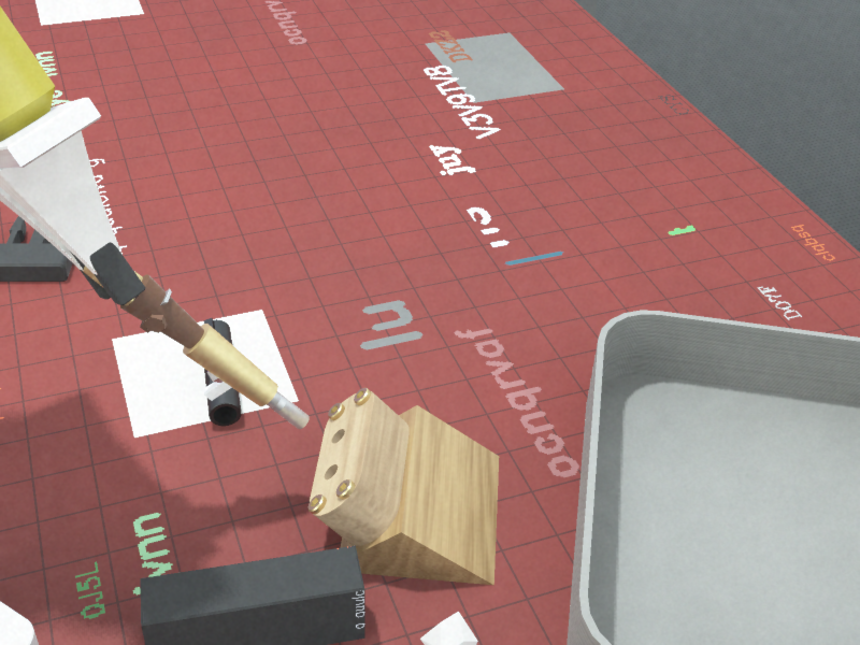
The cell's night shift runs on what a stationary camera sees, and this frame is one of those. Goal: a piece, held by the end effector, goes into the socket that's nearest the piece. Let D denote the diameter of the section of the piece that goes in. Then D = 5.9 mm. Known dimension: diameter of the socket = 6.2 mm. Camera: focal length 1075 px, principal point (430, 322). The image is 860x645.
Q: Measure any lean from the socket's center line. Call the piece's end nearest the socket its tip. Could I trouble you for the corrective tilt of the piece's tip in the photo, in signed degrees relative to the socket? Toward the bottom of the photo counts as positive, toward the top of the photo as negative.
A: +2°
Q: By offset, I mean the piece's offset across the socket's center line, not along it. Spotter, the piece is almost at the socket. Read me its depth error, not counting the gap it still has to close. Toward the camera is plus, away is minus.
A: -1.7 mm
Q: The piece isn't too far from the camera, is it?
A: Yes, it is.
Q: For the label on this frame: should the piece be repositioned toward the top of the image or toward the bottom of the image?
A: Top
